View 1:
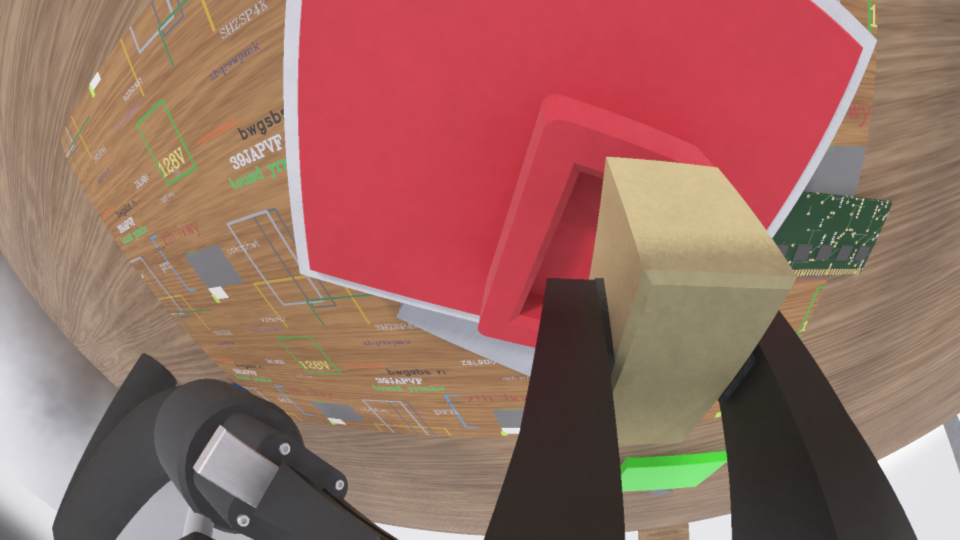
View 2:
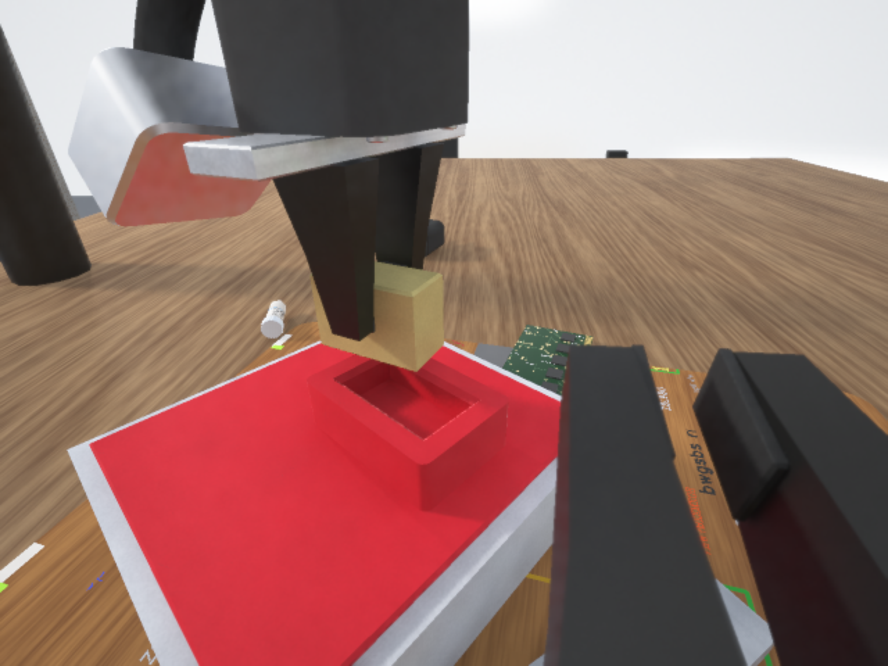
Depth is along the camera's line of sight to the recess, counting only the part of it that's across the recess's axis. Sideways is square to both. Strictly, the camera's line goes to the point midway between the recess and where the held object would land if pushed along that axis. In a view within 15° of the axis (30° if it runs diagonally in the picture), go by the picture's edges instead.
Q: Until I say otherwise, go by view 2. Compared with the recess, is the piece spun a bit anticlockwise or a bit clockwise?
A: anticlockwise

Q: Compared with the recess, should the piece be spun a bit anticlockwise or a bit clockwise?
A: clockwise

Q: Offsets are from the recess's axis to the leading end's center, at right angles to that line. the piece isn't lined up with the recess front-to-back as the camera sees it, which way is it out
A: back, away from the camera

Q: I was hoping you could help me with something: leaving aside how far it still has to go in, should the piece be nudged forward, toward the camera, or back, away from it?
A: forward

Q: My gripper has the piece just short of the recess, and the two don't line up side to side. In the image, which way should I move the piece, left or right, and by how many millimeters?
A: Right, 5.8 mm

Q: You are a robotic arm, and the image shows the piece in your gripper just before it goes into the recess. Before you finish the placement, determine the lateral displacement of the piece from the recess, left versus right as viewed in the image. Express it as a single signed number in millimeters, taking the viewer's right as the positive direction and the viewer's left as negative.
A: -5.8 mm
